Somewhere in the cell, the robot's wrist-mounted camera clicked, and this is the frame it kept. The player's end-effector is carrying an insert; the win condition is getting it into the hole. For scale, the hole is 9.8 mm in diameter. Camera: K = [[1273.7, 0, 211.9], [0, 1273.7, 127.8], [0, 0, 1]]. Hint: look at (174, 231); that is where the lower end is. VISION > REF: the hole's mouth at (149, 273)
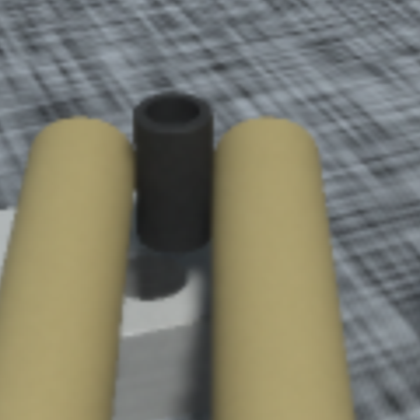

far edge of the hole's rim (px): (149, 250)
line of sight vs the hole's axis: 52°
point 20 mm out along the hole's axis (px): (145, 141)
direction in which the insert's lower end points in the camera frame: [0.00, 0.86, 0.52]
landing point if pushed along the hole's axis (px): (175, 272)
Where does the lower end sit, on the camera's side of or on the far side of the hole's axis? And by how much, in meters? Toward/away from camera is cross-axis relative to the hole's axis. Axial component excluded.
far side, 0.0001 m
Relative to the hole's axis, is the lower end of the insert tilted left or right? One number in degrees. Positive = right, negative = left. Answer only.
0
